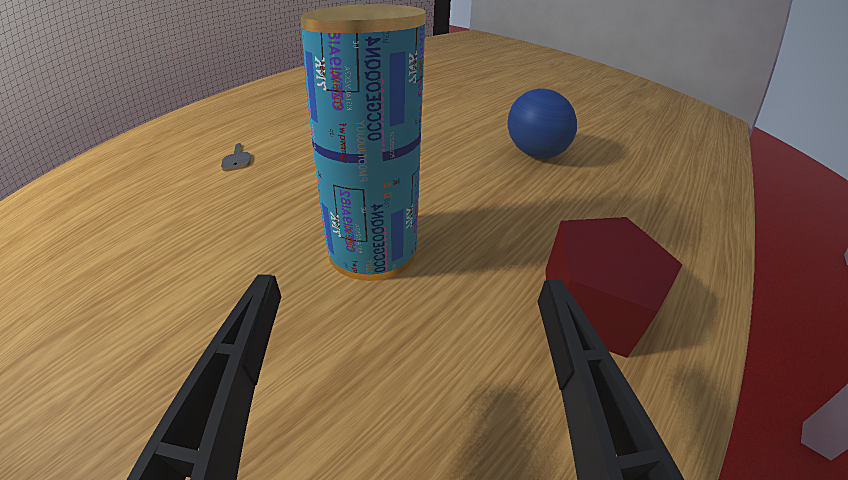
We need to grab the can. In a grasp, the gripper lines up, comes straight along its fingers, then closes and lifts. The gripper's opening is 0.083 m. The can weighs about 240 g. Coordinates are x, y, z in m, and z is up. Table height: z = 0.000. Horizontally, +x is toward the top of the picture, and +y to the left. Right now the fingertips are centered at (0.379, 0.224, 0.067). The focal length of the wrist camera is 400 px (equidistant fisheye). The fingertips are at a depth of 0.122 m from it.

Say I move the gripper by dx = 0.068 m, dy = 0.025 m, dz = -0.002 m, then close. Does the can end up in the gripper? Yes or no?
No
